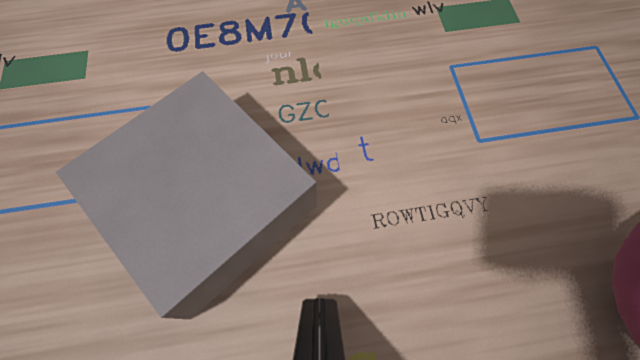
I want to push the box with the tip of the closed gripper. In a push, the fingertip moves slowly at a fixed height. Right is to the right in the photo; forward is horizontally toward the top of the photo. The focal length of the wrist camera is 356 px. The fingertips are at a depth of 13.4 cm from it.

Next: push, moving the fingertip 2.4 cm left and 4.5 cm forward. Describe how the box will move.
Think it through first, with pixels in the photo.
The push goes from (319, 302) to (263, 189).
In the photo, it goes mostly up.
The center of mass is at (196, 190). Projected to the push's height, it's at (201, 195).
The push's line passes right of the center of mass.
Pushing up, right of the center of mass, turns it counterclockwise.
Answer: It slides, and turns counterclockwise by about 20° (seen from above).

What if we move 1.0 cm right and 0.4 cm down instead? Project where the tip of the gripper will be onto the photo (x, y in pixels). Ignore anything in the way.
(344, 303)

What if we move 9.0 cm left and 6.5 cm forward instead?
(117, 148)
